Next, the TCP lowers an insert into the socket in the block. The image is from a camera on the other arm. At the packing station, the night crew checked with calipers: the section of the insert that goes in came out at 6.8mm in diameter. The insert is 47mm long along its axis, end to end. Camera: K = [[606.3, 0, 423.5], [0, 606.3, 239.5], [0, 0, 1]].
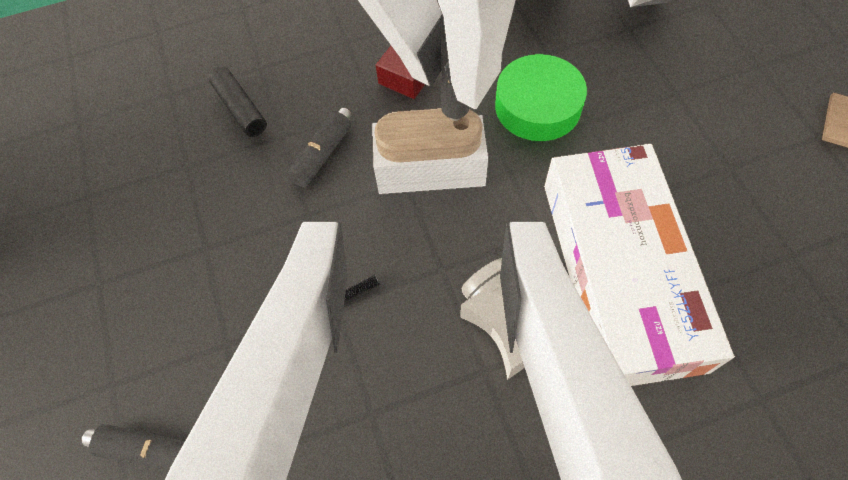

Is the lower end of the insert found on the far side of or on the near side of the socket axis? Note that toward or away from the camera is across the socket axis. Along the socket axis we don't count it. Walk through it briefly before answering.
Leading end at [455, 115], socket at [461, 123]
Gap along the axis ≈ 1.9 mm
Pushed straight in, it lands at [455, 118]
Its miss has a component of 4.8 px to the far side
Scale that way ≈ 1.75 px/mm
Offset = 4.8 / 1.75 = 2.7 mm
So: Far side
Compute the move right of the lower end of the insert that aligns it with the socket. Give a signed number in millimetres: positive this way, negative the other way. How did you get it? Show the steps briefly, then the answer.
Leading end at [455, 115], socket at [461, 123]
Gap along the axis ≈ 1.9 mm
Pushed straight in, it lands at [455, 118]
Its miss has a component of 6.5 px left
Scale that way ≈ 2.18 px/mm
Offset = 6.5 / 2.18 = 3.0 mm
So: 3.0
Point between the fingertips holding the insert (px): [455, 73]
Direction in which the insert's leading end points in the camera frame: [0.04, 0.45, 0.89]
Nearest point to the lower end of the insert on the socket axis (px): [461, 120]
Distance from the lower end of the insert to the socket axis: 4.0 mm
